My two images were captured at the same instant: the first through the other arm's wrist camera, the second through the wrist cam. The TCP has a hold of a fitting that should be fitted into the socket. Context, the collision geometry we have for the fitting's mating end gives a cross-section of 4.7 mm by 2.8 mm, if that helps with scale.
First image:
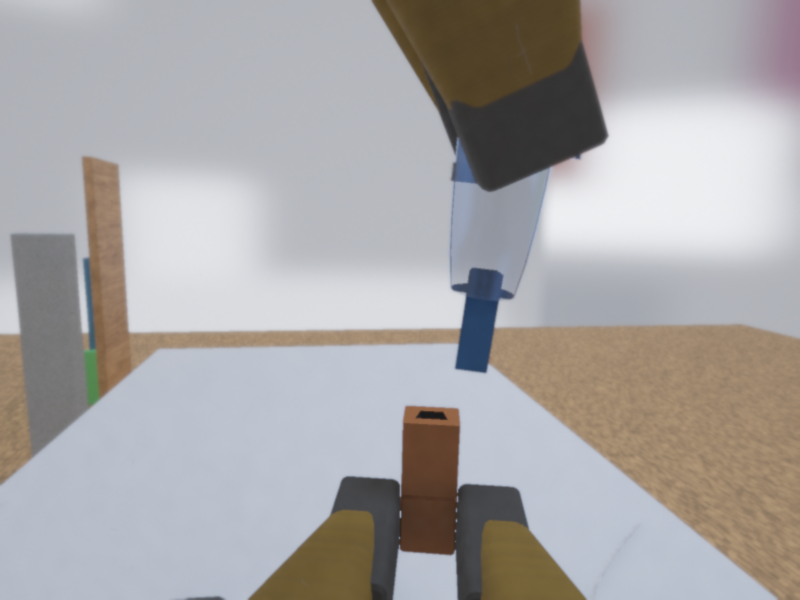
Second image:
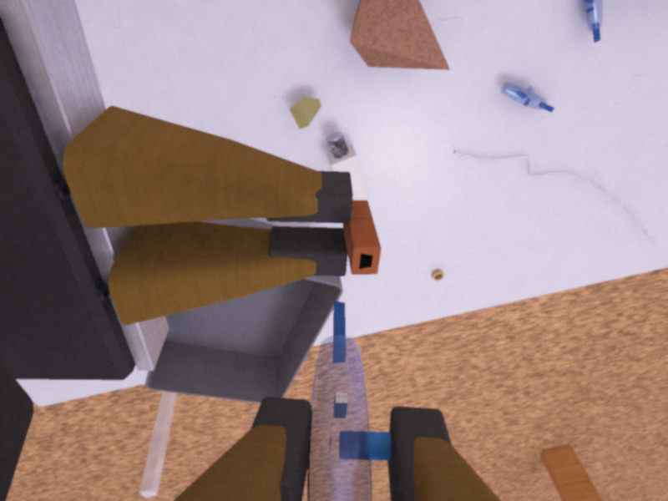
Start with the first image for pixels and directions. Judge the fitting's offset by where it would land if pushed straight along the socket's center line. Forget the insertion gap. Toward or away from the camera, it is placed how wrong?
Too much toward the camera
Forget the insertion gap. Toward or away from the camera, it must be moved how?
Away from the camera
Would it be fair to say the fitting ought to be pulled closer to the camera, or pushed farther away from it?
pushed
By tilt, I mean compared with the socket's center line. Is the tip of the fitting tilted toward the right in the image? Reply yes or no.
no
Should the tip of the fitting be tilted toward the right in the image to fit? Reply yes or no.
yes
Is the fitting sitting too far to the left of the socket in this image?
No
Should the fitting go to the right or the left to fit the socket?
It should go to the left.
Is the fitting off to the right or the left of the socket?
It's off to the right.
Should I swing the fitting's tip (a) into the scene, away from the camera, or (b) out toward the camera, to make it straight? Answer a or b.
b
